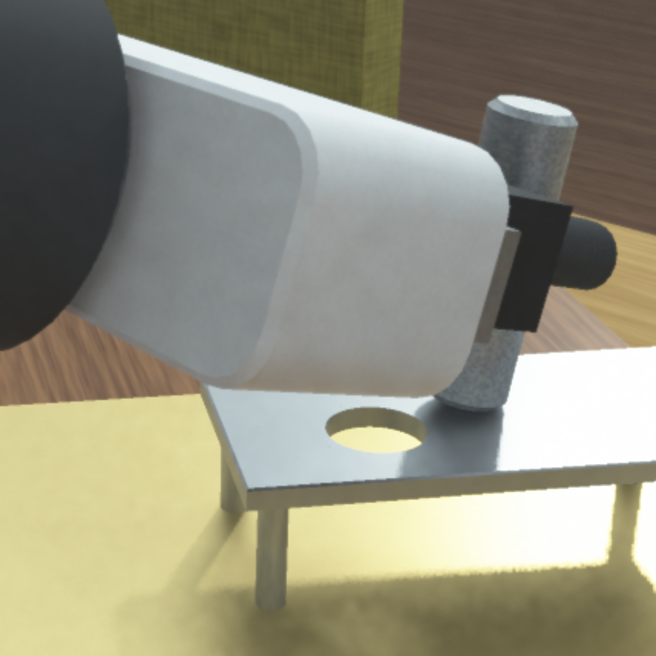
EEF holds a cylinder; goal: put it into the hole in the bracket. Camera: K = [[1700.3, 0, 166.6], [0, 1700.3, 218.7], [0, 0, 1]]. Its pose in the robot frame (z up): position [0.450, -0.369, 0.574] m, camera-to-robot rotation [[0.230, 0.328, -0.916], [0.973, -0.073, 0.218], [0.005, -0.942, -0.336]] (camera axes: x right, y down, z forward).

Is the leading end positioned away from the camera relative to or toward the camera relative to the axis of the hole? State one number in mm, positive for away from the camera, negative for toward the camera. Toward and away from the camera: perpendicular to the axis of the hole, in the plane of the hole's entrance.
12.2

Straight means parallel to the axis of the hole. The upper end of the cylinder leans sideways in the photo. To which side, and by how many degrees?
Right, 9.3°

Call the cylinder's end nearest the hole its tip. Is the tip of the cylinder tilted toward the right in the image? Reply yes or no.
no

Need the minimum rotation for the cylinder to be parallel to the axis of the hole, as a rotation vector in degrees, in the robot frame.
[11, 1, 0]

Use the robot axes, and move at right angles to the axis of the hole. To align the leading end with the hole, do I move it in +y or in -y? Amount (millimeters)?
-y, 17.6 mm

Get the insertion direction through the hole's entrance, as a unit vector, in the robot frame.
[0.00, 0.00, -1.00]

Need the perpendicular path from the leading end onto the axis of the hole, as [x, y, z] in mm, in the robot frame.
[5.8, -17.6, 0.0]

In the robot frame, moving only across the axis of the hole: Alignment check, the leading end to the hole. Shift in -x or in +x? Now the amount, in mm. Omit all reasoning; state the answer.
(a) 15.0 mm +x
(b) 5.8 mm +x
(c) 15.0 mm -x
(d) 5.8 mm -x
b

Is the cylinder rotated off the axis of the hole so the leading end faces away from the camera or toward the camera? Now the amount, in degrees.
toward, 5.1°

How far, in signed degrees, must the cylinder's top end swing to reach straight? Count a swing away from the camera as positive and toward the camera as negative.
-5.1°

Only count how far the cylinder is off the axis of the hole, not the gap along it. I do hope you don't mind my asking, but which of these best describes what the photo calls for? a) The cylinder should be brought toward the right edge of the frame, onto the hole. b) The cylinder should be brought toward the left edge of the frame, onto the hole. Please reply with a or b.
b

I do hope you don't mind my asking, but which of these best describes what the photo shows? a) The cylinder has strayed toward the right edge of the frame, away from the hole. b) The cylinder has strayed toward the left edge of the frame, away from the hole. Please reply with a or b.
a

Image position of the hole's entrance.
(376, 429)

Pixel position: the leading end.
(462, 397)

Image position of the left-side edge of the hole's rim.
(325, 425)

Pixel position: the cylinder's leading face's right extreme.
(497, 405)

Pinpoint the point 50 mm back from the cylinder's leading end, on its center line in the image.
(532, 113)

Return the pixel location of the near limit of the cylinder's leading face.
(463, 409)

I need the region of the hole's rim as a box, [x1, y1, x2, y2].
[325, 406, 427, 452]

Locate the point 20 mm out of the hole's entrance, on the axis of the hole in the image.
(381, 317)

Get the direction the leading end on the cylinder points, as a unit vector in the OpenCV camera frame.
[-0.18, 0.95, 0.27]

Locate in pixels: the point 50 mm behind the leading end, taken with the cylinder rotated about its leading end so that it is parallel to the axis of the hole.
(482, 113)

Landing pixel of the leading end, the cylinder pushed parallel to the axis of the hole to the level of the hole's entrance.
(462, 403)
